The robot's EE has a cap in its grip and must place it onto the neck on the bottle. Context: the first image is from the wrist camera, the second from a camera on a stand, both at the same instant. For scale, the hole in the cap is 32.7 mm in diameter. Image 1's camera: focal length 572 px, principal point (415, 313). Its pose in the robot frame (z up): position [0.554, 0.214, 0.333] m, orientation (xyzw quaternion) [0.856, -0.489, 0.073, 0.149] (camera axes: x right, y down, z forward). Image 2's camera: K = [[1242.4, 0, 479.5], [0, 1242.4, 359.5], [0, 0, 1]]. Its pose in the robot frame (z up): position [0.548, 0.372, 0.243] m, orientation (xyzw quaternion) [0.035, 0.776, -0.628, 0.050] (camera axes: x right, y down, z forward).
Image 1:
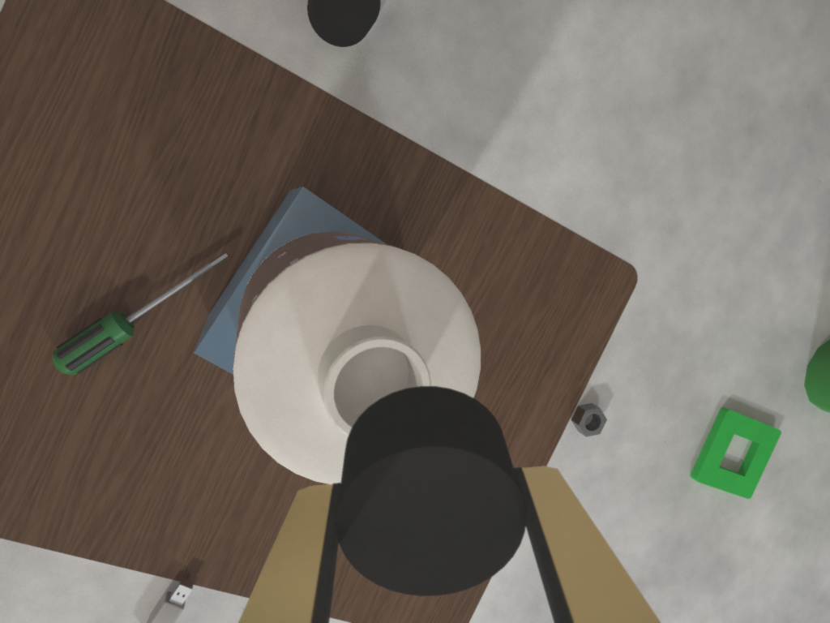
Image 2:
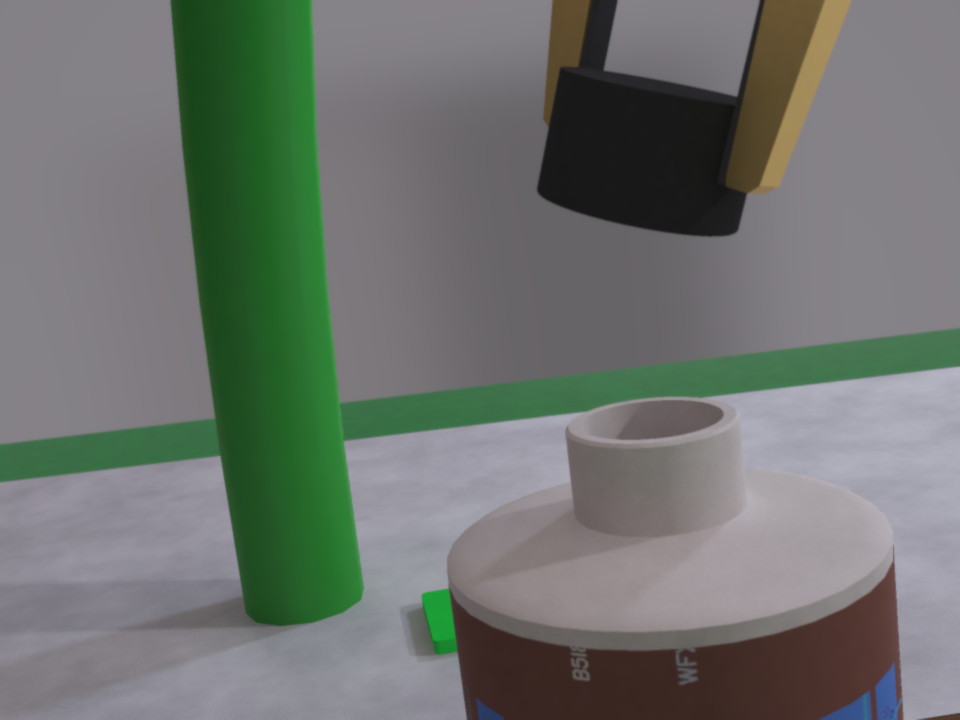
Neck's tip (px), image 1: (379, 391)
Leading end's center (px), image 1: (425, 455)
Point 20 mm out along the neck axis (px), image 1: (396, 416)
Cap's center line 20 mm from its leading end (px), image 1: (431, 521)
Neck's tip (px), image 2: (651, 418)
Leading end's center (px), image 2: (636, 210)
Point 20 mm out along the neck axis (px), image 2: (640, 307)
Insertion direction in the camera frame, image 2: [0.12, 0.97, 0.21]
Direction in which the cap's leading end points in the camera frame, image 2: [-0.17, 0.94, 0.29]
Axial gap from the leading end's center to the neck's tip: 36 mm
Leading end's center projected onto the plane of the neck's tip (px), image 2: (656, 412)
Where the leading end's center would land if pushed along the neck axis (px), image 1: (388, 401)

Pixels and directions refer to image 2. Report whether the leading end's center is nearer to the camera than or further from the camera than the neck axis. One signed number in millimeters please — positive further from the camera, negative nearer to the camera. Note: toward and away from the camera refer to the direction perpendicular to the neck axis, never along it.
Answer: 4

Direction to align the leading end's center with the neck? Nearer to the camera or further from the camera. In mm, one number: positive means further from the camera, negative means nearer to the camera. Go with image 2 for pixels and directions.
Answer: -4

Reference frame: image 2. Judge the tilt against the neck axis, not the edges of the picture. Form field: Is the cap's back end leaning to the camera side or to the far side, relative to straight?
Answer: The back end leans 4° to the camera side.

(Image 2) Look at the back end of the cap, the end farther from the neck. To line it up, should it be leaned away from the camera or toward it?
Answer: Away

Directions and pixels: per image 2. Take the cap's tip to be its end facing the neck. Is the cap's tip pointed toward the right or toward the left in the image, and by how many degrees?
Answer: Toward the left, 18°

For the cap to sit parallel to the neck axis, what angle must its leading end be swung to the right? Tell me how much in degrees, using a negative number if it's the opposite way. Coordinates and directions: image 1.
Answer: -13

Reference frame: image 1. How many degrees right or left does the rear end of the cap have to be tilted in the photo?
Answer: 13° right.
